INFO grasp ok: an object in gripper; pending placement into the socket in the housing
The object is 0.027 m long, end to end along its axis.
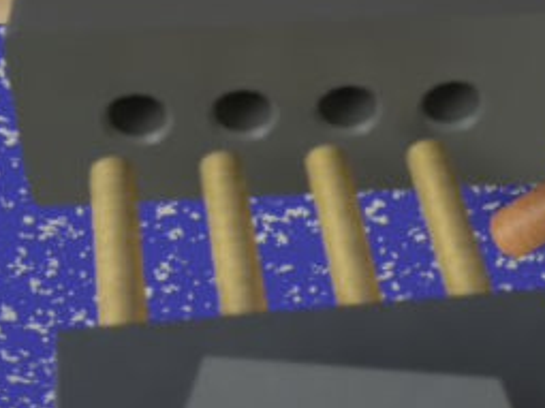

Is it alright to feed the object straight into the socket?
No. Swing the object's tail end 6° to the left and 7° nearer to the camera, pivoting on its leading end. Roll it 7° anticlockwise, as seen from its tail end. Shift the object 1.9 mm to the right and 2.0 mm nearer to the camera. Then guide it straight in.
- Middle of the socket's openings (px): (295,113)
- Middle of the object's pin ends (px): (274,161)
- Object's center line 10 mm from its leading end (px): (297,278)
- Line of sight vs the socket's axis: 45°
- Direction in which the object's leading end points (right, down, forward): [-0.18, -0.65, 0.74]
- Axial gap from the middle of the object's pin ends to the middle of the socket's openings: 2.8 mm
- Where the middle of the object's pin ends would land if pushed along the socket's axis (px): (272,134)
